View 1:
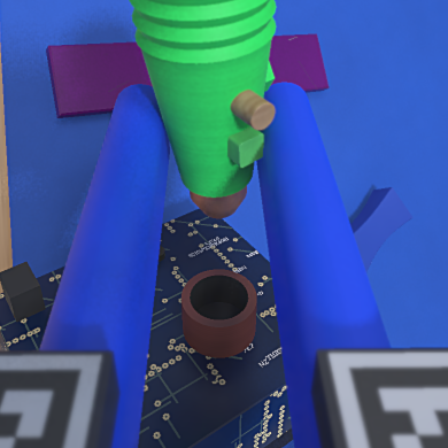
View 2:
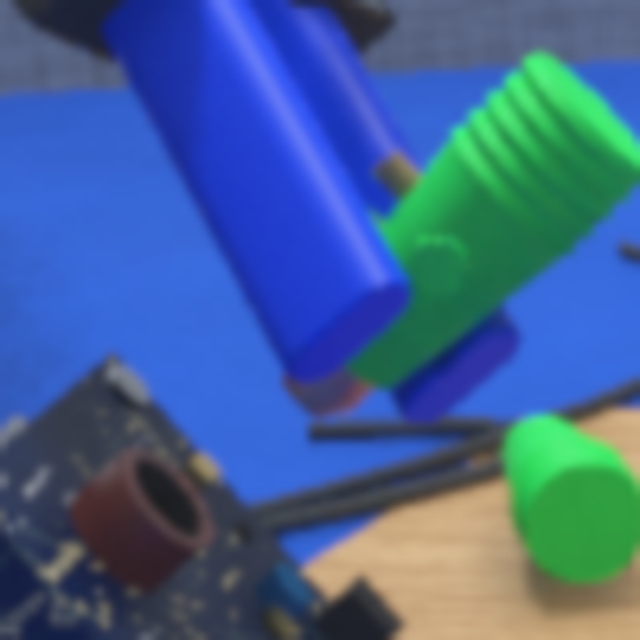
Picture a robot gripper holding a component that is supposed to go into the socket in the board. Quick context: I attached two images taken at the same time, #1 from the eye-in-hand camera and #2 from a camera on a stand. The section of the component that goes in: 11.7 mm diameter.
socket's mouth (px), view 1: [219, 296]
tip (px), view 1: [219, 205]
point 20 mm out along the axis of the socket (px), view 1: [218, 228]
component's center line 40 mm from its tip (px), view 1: [205, 29]
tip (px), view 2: [301, 398]
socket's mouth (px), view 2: [168, 497]
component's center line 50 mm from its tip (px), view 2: [566, 141]
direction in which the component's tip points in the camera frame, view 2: [-0.71, 0.70, 0.12]
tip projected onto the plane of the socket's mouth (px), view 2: [173, 509]
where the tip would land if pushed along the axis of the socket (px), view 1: [219, 289]
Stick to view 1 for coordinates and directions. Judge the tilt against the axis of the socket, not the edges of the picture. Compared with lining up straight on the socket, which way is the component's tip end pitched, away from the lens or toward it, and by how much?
Away from the lens, 6.0°
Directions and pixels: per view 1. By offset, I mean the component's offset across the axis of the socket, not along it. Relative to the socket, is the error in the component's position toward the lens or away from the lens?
Away from the lens
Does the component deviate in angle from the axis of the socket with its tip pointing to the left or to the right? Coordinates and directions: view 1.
right
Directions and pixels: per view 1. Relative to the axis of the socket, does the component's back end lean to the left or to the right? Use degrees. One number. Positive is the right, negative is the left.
-3.2
